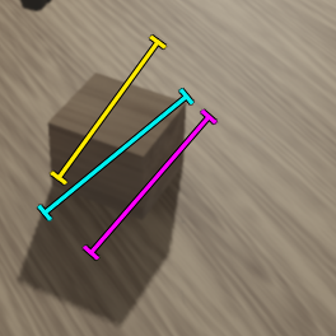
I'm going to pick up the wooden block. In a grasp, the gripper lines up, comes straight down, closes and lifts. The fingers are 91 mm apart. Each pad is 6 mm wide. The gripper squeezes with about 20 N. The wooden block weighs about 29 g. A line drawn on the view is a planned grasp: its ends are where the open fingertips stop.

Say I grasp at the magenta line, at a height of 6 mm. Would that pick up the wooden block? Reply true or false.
true
